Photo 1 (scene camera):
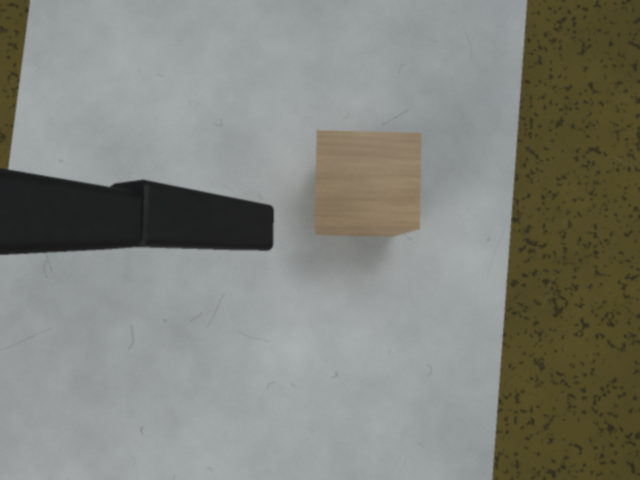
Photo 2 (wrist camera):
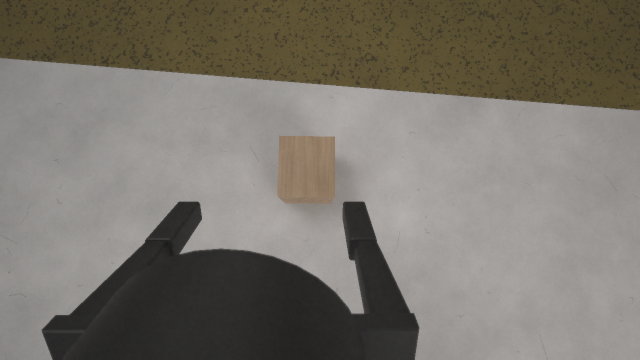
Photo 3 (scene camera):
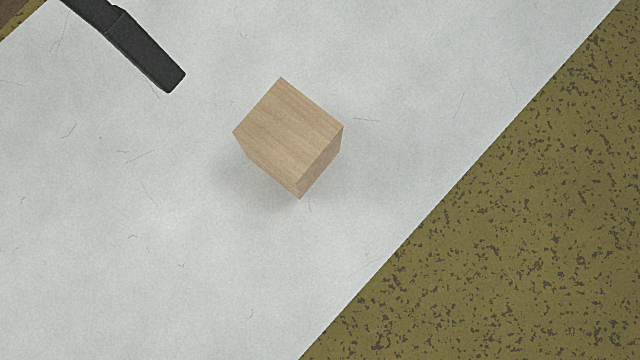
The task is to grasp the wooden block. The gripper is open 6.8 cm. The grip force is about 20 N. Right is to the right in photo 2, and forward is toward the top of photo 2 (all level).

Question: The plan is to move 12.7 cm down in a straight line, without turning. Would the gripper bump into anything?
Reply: Yes.
